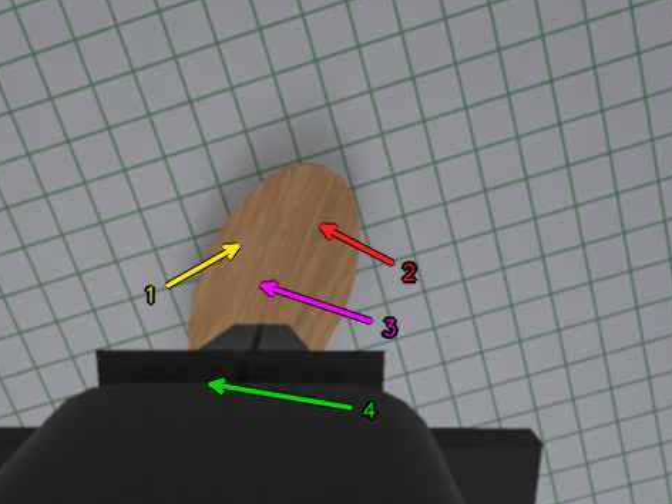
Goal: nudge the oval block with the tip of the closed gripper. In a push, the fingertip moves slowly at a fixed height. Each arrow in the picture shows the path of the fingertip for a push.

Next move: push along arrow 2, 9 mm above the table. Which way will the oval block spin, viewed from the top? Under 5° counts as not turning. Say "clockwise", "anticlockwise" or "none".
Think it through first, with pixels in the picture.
The push goes from (392, 262) to (322, 226).
In the picture, it goes mostly left.
The center of mass is at (273, 288).
The push's line passes above the center of mass.
Pushing left, above the center of mass, turns it counterclockwise.
Answer: anticlockwise
